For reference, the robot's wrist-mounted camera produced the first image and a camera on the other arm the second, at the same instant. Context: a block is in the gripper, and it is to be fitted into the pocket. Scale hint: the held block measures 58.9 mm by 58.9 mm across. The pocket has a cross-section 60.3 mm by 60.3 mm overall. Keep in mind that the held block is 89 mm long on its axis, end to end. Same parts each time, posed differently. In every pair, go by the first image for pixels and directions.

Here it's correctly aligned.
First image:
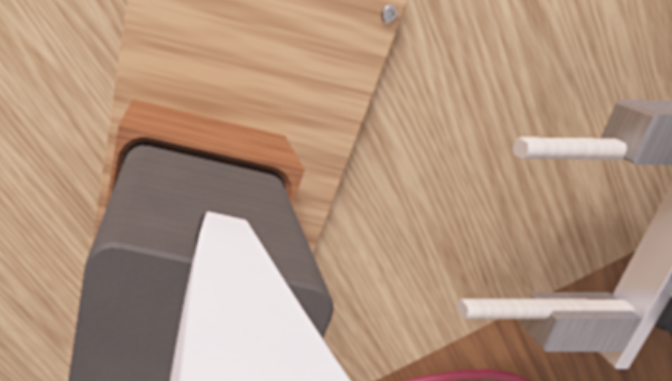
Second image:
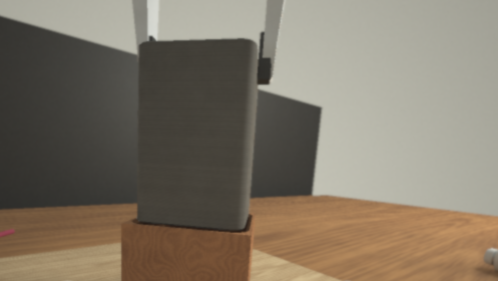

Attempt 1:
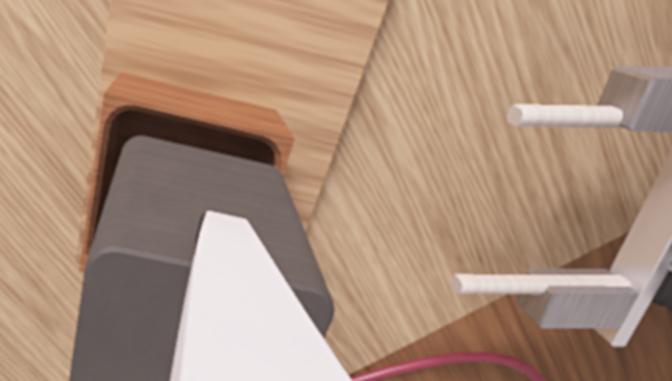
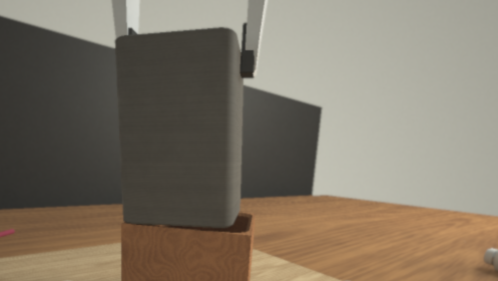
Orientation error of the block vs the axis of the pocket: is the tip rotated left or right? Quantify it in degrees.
left, 0.6 degrees
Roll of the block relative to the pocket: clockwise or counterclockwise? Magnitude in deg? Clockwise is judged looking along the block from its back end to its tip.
0.0 degrees
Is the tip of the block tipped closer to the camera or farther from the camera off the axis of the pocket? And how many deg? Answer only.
closer, 2.5 degrees
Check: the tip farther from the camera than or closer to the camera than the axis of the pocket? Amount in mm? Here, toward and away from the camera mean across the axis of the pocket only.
farther, 6.3 mm
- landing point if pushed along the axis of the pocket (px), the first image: [189, 226]
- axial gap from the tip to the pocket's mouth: 1.8 mm

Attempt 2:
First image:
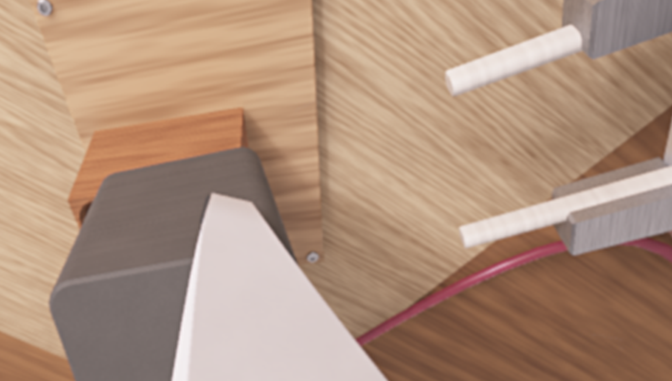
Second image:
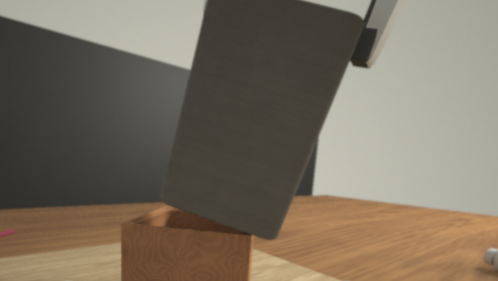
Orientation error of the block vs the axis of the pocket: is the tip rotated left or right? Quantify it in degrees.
left, 2.4 degrees
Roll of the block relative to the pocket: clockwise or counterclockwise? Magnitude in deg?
counterclockwise, 0.1 degrees
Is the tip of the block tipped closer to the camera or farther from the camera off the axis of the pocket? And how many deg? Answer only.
farther, 16.8 degrees
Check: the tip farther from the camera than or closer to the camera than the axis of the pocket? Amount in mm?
closer, 21.0 mm
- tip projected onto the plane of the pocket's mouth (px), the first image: [193, 220]
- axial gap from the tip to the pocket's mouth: 10.7 mm

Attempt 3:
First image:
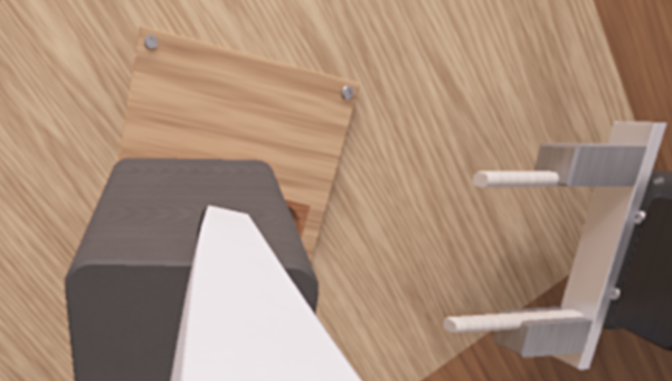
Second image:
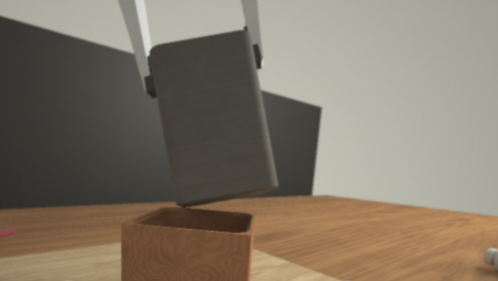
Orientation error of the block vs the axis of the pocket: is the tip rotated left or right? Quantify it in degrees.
right, 10.1 degrees
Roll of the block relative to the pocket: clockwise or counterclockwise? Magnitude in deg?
counterclockwise, 11.9 degrees
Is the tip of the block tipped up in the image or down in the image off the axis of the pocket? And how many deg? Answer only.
up, 12.8 degrees
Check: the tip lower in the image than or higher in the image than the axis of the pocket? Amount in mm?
higher, 16.3 mm
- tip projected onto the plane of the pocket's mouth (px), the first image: [186, 233]
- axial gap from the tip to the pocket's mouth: 10.8 mm
